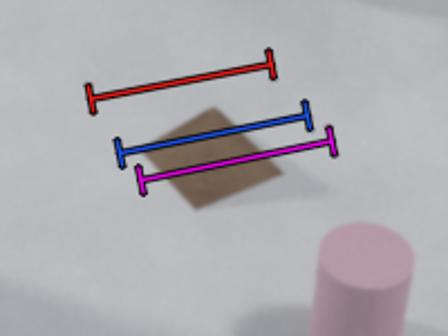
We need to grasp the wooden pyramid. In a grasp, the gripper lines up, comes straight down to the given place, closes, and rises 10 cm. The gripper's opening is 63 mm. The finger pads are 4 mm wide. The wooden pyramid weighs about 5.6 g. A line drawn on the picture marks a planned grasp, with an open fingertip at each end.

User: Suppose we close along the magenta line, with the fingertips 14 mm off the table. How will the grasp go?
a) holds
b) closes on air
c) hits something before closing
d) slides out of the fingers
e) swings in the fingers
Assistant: b
